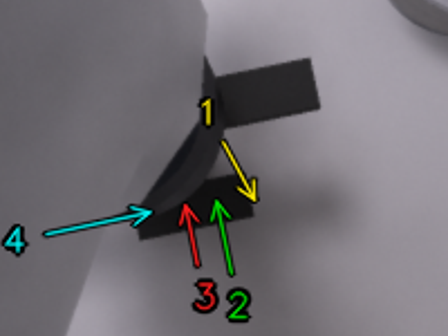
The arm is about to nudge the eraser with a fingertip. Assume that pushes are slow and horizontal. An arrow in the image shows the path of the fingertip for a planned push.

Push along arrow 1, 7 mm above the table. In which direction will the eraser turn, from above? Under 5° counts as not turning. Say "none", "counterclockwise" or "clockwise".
clockwise
